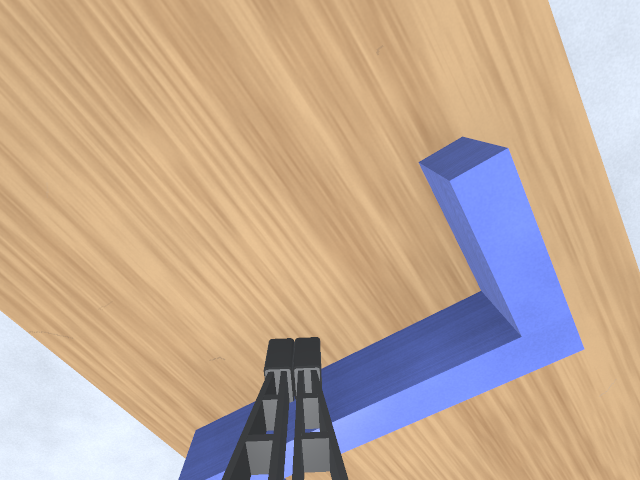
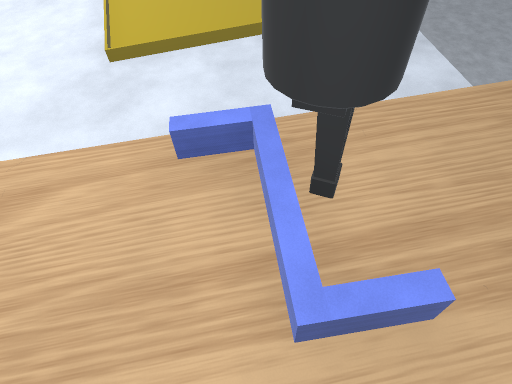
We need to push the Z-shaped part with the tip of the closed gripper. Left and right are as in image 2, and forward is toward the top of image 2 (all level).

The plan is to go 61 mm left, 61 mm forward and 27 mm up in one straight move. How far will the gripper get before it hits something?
About 21 mm
